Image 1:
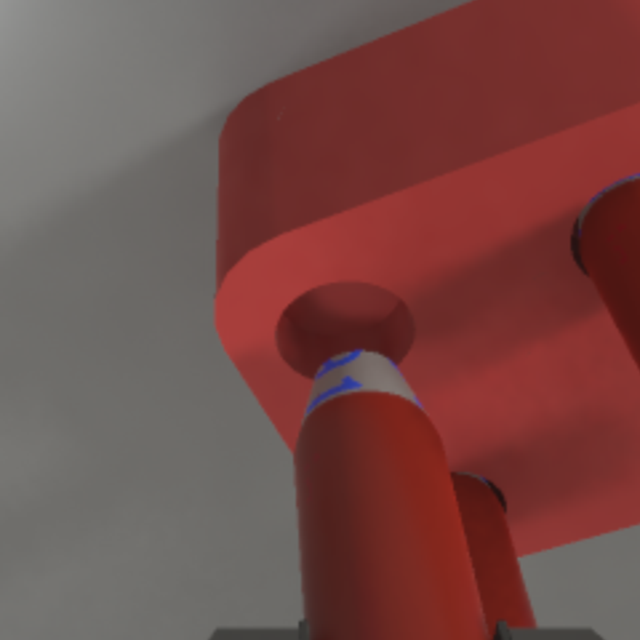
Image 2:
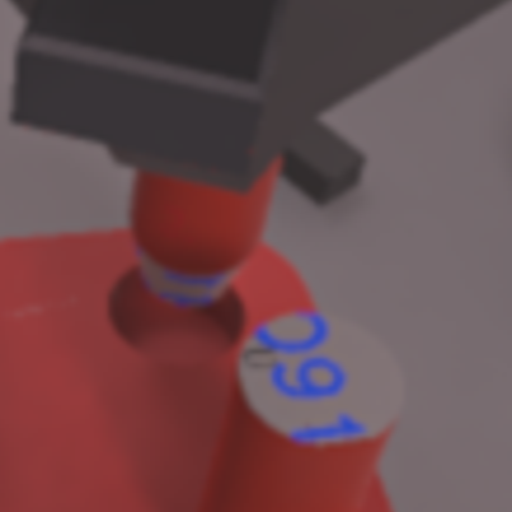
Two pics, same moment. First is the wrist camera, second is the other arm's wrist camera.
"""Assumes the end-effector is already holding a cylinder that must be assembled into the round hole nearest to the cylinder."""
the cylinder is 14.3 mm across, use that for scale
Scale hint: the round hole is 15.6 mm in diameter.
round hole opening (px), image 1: (345, 334)
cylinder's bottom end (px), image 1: (357, 382)
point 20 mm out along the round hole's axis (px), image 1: (370, 502)
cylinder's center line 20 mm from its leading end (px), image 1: (386, 576)
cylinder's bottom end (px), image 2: (184, 273)
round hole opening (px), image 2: (177, 310)
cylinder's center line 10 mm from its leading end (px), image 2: (198, 208)
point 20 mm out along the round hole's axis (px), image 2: (204, 182)
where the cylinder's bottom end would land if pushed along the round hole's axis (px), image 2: (176, 313)
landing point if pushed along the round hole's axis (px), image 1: (349, 334)
